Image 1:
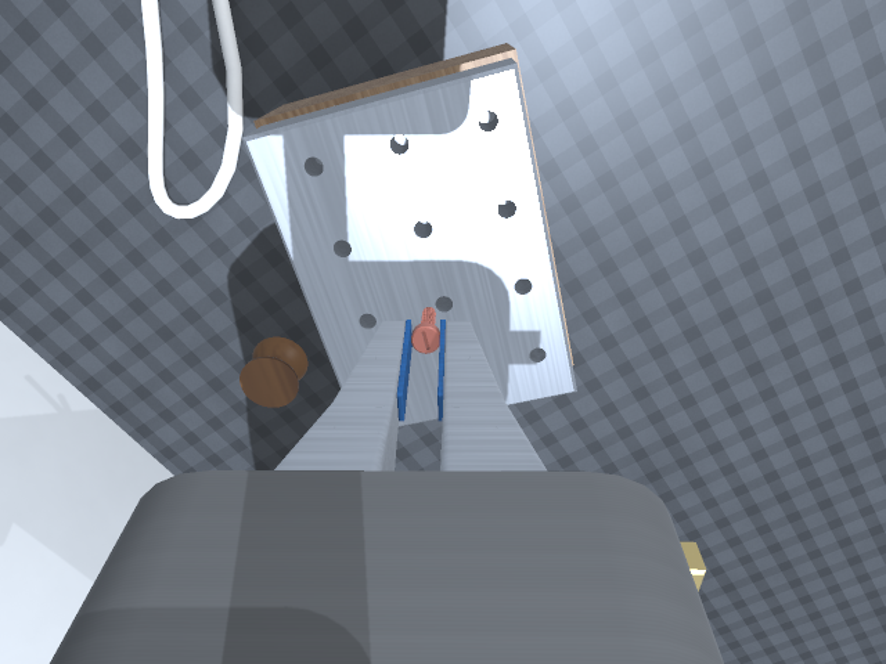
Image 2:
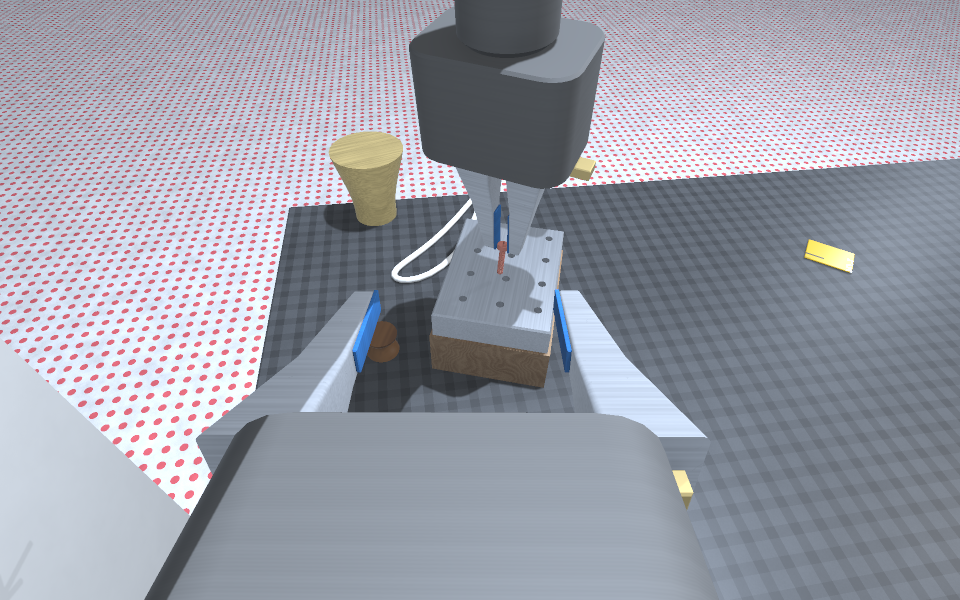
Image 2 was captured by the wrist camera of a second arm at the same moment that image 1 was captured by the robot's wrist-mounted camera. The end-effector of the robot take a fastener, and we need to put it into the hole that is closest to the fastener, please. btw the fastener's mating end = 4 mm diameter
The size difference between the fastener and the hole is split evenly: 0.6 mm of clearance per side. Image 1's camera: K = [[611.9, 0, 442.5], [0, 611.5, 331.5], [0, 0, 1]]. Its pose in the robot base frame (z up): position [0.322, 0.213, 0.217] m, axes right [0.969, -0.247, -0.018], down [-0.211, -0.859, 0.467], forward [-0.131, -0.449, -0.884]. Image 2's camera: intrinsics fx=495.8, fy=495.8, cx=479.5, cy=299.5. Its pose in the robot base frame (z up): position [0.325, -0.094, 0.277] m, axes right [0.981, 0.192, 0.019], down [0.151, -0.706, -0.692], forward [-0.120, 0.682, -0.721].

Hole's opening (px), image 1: (444, 304)
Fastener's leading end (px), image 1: (429, 313)
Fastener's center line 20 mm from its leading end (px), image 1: (426, 337)
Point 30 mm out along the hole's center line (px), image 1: (442, 355)
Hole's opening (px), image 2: (506, 278)
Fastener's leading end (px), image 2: (499, 272)
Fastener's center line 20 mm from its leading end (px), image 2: (503, 246)
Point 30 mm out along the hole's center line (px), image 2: (508, 243)
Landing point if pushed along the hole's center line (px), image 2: (499, 277)
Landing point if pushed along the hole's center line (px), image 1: (429, 306)
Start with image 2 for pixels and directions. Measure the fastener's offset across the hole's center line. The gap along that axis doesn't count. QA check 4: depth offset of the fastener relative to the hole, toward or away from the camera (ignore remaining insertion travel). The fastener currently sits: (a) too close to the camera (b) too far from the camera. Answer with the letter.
b
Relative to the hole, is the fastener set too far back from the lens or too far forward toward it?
Too far back from the lens, 1 mm.
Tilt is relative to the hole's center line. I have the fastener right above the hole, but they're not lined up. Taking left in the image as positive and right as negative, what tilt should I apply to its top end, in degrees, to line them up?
3°
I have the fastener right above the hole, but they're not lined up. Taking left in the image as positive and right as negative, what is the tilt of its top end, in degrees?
-3°
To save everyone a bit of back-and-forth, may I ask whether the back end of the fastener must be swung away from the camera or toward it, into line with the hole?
Toward
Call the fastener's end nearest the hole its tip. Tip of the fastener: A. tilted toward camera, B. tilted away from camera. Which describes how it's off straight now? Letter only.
A
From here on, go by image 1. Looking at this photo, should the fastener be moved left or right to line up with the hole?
It should be moved right.
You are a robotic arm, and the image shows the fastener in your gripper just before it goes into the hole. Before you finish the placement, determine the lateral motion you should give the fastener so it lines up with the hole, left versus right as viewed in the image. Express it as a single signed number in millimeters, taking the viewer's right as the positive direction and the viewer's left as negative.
+4 mm
